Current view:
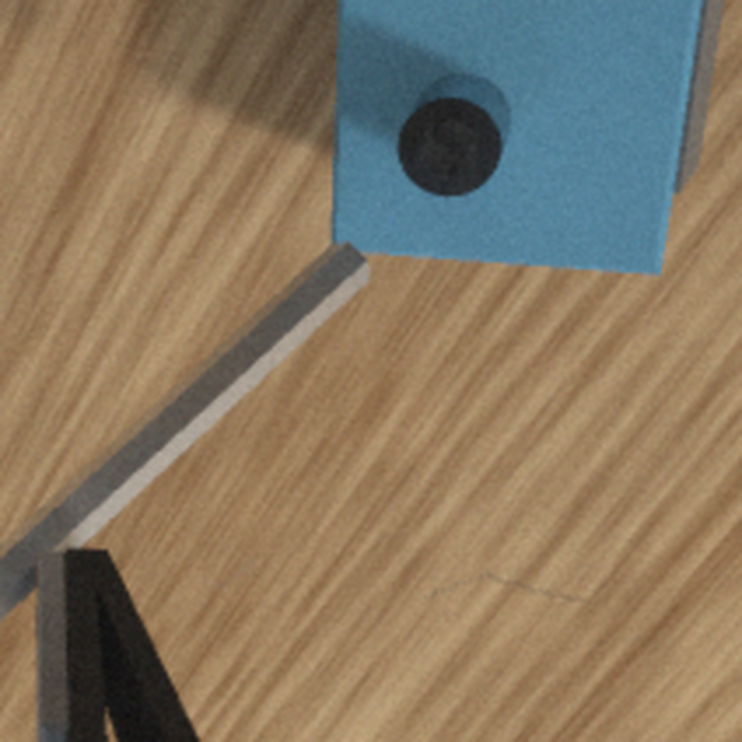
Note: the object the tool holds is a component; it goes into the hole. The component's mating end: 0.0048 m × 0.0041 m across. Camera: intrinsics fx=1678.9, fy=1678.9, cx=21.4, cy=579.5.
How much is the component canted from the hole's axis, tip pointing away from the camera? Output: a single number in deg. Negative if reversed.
-30
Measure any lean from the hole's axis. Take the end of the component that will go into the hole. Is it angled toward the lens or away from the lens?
Toward the lens
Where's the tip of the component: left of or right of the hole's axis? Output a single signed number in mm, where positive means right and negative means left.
-3.4
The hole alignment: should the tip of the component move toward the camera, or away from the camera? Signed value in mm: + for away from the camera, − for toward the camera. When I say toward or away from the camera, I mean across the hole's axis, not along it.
-11.9
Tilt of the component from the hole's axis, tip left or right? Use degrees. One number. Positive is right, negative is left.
19
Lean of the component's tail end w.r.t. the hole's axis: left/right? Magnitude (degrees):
left, 19°
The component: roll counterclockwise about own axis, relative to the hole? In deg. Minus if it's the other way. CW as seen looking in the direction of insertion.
-2
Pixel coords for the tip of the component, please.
(352, 260)
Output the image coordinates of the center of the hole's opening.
(449, 147)
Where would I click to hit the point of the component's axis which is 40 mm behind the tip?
(44, 541)
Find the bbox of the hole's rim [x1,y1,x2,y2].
[422, 120, 476, 175]
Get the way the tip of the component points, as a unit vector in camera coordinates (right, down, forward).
[0.70, -0.65, 0.30]
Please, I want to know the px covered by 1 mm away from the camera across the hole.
11.3
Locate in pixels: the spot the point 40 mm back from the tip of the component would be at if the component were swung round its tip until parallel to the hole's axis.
(242, 477)
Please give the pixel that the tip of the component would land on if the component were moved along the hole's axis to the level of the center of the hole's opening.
(358, 247)
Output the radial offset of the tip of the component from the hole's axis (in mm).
12.4 mm
